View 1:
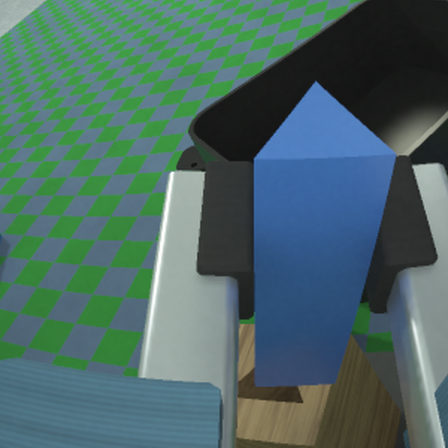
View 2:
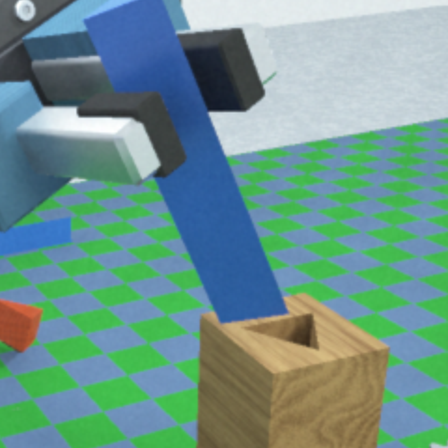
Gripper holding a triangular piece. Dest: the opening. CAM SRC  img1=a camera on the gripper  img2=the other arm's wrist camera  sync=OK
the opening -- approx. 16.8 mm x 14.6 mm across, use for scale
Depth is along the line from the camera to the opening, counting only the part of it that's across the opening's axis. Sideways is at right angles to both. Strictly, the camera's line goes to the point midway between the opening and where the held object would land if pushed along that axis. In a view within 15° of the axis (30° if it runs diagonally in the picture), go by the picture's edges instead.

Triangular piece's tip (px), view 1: (294, 367)
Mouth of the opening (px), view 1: (269, 379)
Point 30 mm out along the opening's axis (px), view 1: (201, 298)
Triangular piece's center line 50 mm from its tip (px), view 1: (313, 214)
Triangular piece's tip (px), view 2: (258, 306)
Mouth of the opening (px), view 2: (290, 329)
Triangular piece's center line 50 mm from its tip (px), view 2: (161, 76)
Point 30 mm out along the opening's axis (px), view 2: (301, 185)
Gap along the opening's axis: 6.7 mm
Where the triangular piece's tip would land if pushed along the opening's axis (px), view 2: (256, 337)
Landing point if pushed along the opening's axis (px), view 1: (306, 382)

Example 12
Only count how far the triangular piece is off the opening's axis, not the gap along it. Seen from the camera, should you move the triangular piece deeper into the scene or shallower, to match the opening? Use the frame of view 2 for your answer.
Deeper

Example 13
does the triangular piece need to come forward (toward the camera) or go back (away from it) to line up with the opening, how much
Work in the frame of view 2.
back, 4.3 mm

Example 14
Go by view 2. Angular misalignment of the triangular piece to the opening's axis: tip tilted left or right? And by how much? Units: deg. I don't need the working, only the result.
Right, 21°

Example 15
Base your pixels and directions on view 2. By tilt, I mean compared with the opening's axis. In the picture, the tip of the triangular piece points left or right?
right

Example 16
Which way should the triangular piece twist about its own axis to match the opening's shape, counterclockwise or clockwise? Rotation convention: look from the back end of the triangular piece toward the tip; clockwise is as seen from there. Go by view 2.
Clockwise

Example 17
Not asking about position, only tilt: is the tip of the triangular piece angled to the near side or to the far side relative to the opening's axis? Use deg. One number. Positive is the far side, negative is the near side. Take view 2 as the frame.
11

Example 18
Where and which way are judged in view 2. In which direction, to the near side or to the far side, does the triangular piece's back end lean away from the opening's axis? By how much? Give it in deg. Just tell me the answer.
Near side, 11°

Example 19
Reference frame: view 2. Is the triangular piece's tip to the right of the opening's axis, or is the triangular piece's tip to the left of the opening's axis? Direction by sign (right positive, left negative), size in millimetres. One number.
-6.4

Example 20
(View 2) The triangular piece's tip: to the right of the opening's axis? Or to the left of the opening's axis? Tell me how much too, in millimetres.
Left, 6.4 mm

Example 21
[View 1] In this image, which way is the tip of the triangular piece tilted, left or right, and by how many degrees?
Left, 14 degrees

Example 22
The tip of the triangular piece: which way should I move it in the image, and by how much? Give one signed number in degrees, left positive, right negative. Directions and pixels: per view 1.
-14°

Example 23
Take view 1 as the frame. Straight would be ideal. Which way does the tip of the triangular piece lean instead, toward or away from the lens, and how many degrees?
Away from the lens, 19°
